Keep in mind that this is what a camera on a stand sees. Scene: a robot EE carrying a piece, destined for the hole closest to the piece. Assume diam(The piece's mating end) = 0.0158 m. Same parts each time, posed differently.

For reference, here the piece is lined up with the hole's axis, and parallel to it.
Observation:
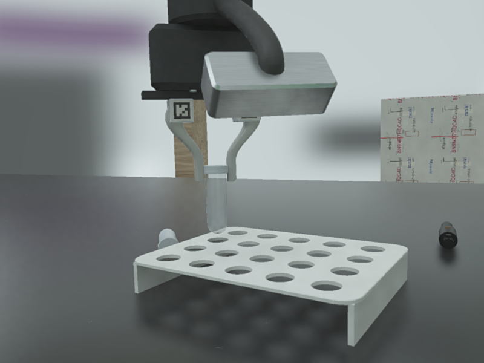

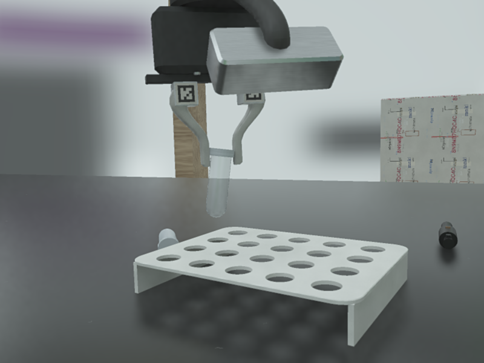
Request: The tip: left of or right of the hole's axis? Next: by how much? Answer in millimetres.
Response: Left, 1.5 mm
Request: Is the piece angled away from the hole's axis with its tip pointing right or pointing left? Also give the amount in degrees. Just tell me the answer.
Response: Left, 7°
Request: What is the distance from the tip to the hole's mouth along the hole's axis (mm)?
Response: 18.4 mm

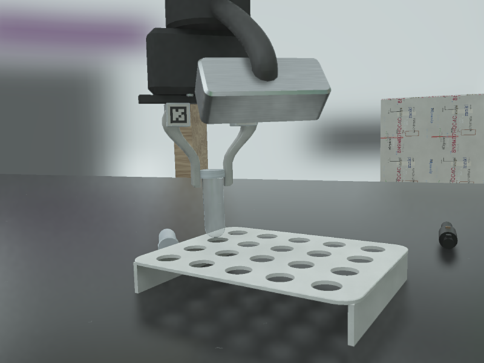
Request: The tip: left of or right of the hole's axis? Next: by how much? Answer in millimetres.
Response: Left, 1.7 mm
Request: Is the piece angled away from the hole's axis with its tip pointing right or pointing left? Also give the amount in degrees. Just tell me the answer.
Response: Right, 1°
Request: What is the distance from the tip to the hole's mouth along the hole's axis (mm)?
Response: 2.3 mm

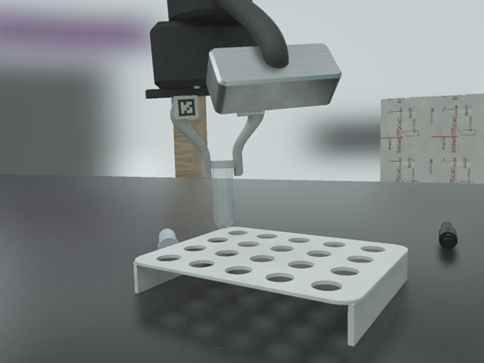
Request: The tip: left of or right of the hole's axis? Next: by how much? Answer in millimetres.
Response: Right, 5.3 mm
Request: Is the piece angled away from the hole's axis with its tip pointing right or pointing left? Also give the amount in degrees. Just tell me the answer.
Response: 0°
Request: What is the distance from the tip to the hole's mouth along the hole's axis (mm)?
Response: 8.9 mm

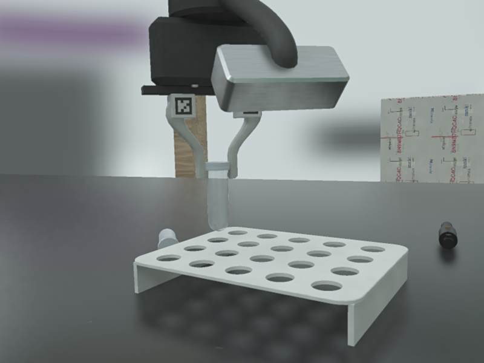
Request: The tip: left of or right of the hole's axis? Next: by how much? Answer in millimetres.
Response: Right, 1.0 mm
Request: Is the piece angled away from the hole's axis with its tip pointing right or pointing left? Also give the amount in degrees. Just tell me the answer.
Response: 0°
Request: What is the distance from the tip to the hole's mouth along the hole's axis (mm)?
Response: 8.2 mm

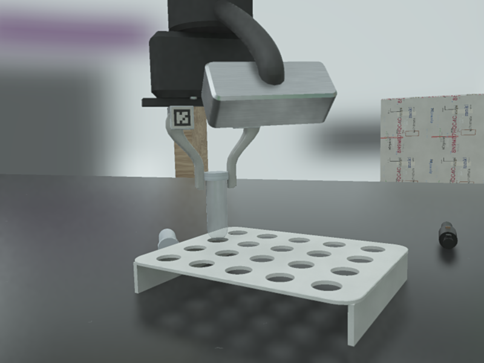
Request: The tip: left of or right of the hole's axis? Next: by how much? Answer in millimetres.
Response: 0.0 mm
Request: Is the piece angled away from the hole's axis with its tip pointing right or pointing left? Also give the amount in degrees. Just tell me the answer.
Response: 0°
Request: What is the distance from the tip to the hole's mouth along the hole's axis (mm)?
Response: 0.4 mm

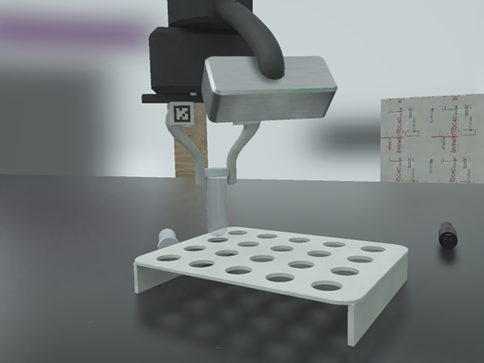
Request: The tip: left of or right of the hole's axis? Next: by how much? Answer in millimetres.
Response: Right, 0.1 mm
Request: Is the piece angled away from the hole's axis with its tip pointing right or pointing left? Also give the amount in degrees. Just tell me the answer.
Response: 0°
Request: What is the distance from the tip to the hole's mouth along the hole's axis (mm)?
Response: 3.2 mm

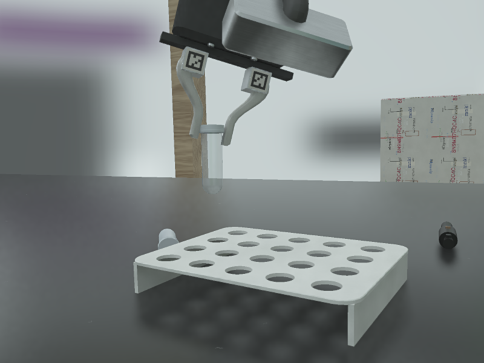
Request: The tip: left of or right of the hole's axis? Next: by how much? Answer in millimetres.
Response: Left, 2.9 mm
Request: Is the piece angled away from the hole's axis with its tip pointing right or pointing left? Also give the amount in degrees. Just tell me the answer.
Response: Left, 1°
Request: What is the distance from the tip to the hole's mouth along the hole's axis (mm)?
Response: 36.0 mm
